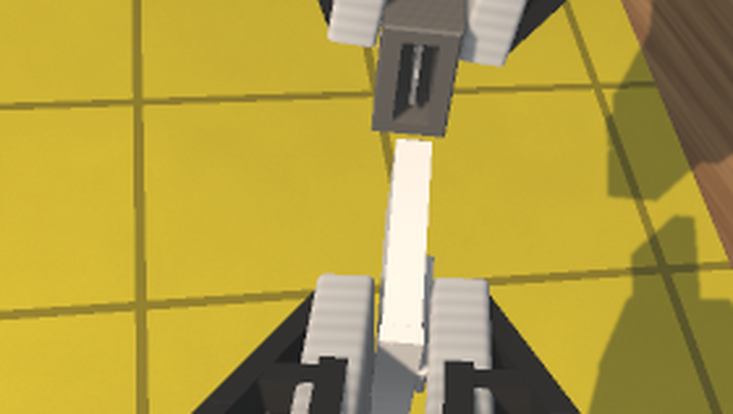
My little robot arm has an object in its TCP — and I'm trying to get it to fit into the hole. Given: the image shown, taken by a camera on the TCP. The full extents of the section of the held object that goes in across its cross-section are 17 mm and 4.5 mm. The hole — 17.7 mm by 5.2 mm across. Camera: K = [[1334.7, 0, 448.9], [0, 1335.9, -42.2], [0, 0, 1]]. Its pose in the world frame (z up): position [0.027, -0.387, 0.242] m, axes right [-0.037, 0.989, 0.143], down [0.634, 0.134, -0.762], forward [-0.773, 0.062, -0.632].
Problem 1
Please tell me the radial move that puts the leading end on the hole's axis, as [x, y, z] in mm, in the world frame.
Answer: [0.0, 0.0, 0.1]
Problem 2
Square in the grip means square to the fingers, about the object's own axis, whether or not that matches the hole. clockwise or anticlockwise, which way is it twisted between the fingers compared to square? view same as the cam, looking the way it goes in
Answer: clockwise
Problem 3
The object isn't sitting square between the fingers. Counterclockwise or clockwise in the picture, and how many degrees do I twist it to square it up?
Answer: Counterclockwise, 5°
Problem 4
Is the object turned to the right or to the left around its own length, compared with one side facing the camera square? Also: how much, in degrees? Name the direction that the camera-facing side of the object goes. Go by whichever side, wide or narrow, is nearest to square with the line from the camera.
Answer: Right, 3°
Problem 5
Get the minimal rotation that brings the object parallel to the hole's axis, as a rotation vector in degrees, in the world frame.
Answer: [0, 0, 0]
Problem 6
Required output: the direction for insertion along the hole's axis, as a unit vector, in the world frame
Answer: [-0.99, -0.02, 0.11]
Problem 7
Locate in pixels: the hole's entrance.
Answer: (415, 85)
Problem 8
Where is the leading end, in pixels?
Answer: (408, 177)
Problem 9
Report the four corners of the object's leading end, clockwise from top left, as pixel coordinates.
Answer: (396, 136), (432, 140), (419, 214), (386, 211)
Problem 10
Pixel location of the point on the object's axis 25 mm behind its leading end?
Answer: (396, 352)
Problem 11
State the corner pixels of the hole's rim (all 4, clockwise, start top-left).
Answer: (402, 42), (440, 46), (427, 125), (391, 122)
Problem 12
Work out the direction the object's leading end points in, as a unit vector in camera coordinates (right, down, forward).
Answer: [0.04, -0.71, 0.70]
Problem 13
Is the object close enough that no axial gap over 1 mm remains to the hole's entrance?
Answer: No
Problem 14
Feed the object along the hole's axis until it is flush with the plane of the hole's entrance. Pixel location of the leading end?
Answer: (414, 86)
